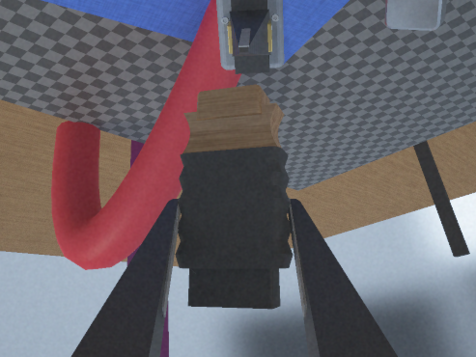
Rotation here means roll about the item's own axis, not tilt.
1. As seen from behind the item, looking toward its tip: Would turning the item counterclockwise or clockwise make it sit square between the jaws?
Clockwise
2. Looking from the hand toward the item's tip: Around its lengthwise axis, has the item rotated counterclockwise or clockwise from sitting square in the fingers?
Counterclockwise
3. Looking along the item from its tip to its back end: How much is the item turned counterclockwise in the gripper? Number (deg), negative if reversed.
-18.2
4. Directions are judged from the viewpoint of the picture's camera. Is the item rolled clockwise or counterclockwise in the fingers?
Counterclockwise
